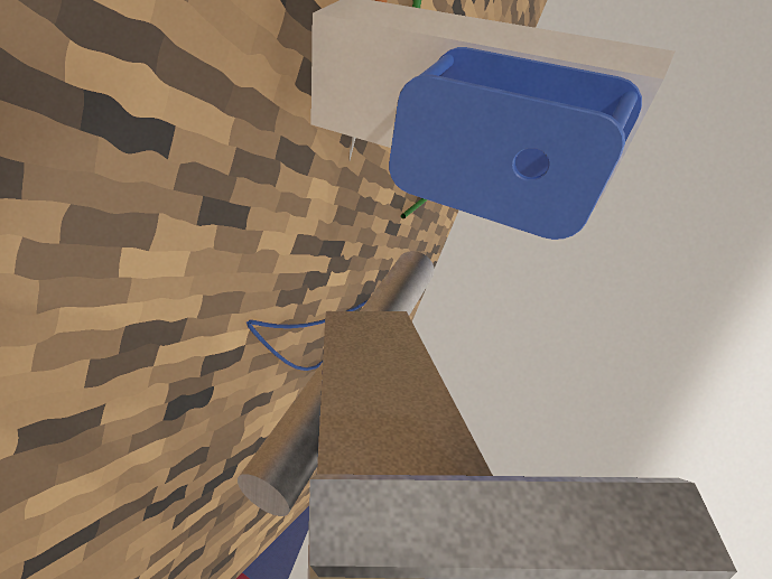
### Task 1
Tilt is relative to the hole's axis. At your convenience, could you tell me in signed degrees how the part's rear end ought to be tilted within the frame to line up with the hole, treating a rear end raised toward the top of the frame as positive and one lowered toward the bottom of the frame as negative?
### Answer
-5°
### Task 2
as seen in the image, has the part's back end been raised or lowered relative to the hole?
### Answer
it's been raised.
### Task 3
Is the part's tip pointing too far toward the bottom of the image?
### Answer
Yes
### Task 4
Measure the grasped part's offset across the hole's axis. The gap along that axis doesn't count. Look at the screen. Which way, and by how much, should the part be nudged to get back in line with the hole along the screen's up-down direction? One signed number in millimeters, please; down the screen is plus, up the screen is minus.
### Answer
+2.9 mm
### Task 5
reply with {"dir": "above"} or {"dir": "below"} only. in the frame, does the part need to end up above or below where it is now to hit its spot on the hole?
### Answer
{"dir": "below"}
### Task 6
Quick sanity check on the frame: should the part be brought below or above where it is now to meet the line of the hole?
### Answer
Below
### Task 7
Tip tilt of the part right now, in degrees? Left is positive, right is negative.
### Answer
+4°
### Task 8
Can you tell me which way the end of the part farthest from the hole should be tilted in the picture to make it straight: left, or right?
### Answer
Left
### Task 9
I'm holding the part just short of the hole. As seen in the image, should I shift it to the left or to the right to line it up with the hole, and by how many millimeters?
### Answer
To the right, 9.6 mm
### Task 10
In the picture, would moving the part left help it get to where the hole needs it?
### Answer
No
